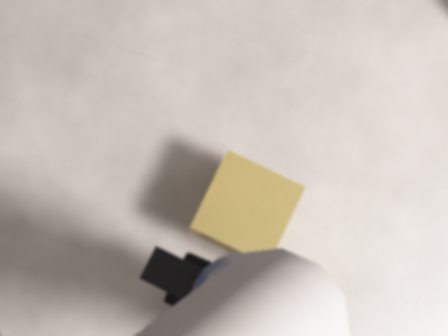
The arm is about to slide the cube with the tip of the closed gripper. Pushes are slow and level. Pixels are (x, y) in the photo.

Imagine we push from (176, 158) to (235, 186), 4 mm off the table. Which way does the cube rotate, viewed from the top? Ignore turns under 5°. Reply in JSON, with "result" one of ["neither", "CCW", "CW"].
{"result": "CW"}
